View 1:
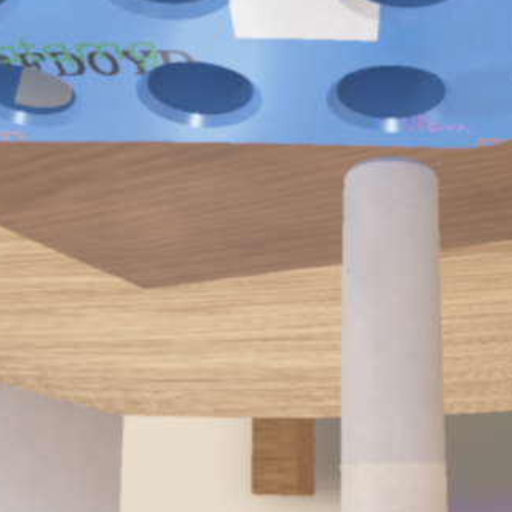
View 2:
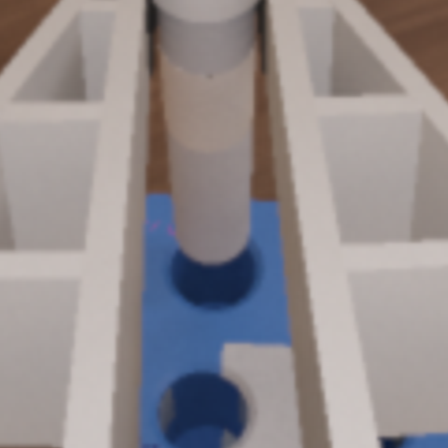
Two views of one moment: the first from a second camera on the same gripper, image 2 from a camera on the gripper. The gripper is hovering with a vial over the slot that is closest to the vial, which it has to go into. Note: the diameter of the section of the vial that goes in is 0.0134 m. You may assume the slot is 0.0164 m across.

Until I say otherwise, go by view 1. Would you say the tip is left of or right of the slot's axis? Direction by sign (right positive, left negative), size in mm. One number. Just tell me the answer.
0.0
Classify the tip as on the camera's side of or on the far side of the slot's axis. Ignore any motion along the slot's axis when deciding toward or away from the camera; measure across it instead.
Far side
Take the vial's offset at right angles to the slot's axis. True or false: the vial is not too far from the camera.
False
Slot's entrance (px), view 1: (391, 100)
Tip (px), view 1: (390, 174)
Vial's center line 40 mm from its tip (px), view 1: (393, 458)
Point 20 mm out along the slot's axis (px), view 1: (391, 226)
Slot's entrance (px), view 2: (213, 266)
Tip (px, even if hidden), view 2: (212, 232)
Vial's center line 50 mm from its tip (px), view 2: (208, 80)
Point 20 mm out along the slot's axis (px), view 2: (211, 219)
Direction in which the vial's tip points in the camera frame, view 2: [-0.07, 0.63, 0.77]
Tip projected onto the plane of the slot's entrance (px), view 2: (213, 258)
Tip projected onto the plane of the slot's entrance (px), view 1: (390, 106)
